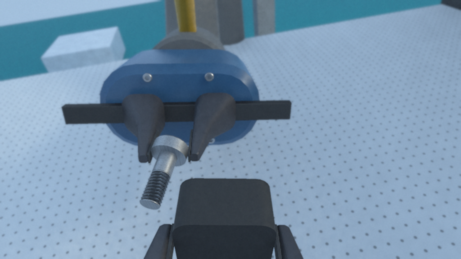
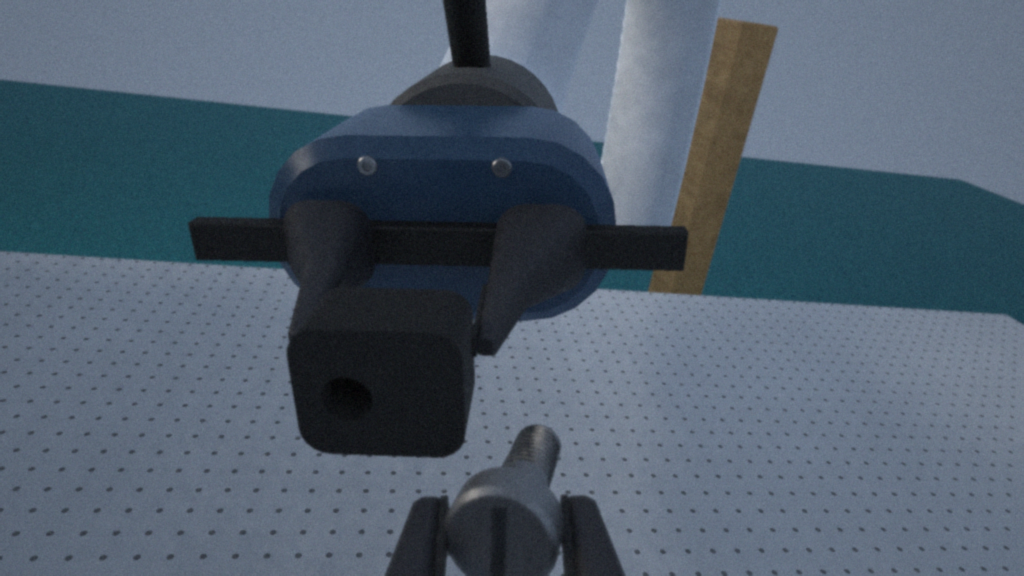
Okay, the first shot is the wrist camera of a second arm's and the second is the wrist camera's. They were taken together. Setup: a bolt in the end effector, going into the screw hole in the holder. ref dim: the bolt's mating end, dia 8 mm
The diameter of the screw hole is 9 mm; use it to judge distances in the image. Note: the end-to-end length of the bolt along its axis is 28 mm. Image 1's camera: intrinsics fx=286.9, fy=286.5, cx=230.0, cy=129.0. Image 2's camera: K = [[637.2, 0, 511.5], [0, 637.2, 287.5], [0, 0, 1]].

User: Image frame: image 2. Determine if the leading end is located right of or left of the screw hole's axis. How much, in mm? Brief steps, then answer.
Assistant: Leading end at (538, 444), screw hole at (346, 399)
Gap along the axis ≈ 3.4 mm
Pushed straight in, it lands at (538, 432)
Its miss has a component of 194.3 px right
Scale that way ≈ 5.81 px/mm
Offset = 194.3 / 5.81 = 33.4 mm
Final answer: 33.4 mm right
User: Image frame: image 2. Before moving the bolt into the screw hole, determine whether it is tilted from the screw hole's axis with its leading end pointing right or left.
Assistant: right
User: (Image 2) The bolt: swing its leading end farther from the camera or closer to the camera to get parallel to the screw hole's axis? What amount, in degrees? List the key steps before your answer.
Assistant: Leading end at (538, 444)
20 mm back along its center line: (512, 510)
If it were straight, that would be at (536, 536)
The difference has a component of 16.5 px closer to the camera
At about 5.5 px/mm, that's 16.5 / 5.5 = 3.0 mm
Its tail end leans asin(3.0 / 20) = 9° that way, so its leading end points farther from the camera
Final answer: 9° closer
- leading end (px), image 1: (149, 205)
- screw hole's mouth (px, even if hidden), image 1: (240, 204)
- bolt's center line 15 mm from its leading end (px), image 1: (162, 170)
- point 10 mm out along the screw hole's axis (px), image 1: (239, 182)
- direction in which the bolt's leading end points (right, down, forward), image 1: [-0.18, 0.76, -0.63]
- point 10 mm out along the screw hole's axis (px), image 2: (328, 436)
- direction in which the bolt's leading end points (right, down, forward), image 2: [0.22, -0.22, 0.95]
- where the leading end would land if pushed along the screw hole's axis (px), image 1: (147, 213)
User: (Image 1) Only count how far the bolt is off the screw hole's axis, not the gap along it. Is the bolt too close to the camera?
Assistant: No.
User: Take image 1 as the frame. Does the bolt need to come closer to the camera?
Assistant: Yes.
